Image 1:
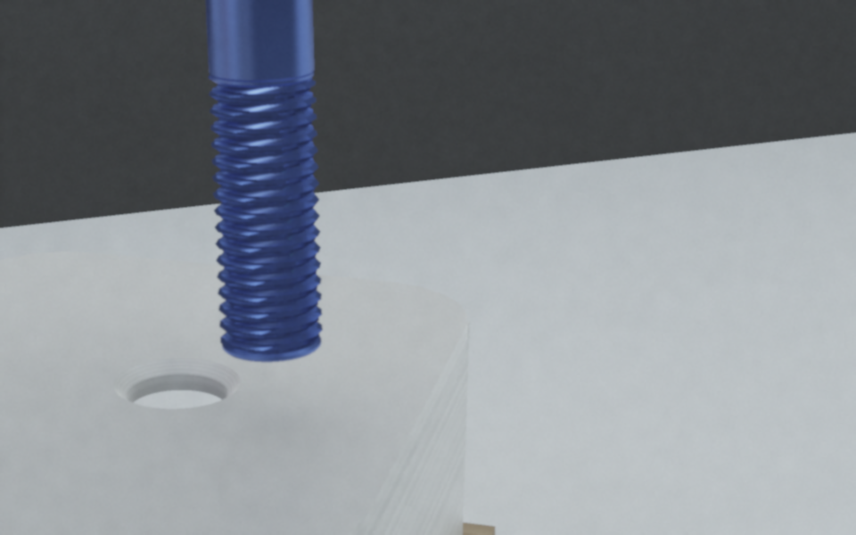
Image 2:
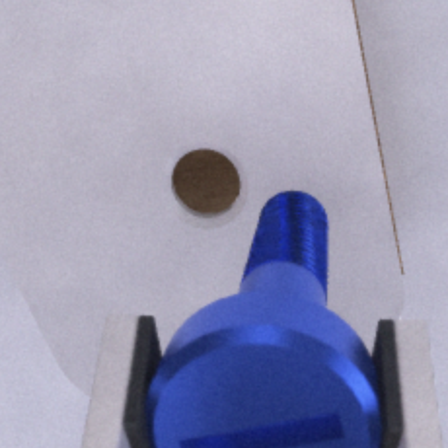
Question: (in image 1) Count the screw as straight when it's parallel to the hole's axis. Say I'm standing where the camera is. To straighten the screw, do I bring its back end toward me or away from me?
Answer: Toward
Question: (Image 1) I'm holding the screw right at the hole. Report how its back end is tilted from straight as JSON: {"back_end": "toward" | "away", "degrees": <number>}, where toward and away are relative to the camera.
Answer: {"back_end": "away", "degrees": 4}
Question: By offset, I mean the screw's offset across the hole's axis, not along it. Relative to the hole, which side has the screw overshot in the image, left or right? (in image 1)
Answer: Right
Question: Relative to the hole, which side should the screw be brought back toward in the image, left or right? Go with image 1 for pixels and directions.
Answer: Left
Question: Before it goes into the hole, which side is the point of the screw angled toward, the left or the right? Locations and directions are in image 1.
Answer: It's angled toward the right.
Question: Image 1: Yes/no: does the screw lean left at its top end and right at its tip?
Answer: yes
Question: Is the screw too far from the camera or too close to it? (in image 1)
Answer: Too close to the camera, by 15 mm.
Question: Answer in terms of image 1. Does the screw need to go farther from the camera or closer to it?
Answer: Farther from the camera, by 15 mm.
